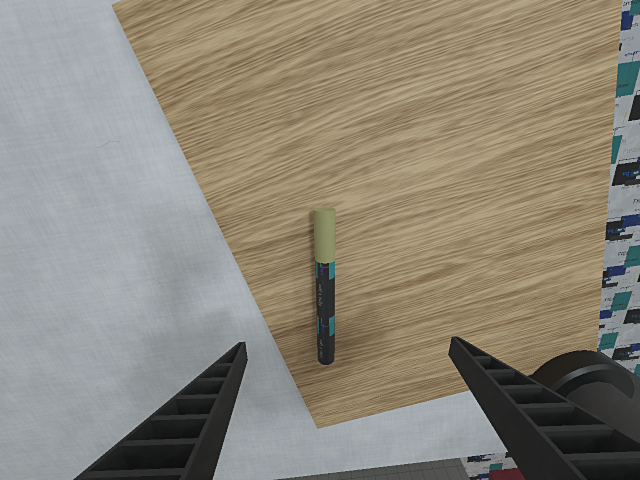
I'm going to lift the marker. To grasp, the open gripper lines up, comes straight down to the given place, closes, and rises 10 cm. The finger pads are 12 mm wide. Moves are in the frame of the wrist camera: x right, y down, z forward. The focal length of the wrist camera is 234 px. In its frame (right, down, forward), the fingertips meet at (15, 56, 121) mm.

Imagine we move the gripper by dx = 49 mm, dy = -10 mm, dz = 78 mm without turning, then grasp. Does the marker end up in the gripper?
No

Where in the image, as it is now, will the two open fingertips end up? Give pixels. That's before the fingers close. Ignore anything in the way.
(333, 295) and (456, 292)

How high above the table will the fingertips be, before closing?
8 mm

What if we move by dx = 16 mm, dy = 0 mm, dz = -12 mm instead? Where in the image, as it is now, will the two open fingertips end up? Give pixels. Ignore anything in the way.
(274, 363) and (499, 357)

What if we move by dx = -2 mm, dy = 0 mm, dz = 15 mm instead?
(251, 338) and (433, 334)

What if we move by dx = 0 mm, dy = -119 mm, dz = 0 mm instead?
(246, 117) and (449, 116)

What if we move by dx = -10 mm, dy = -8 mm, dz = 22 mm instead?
(241, 320) and (414, 316)
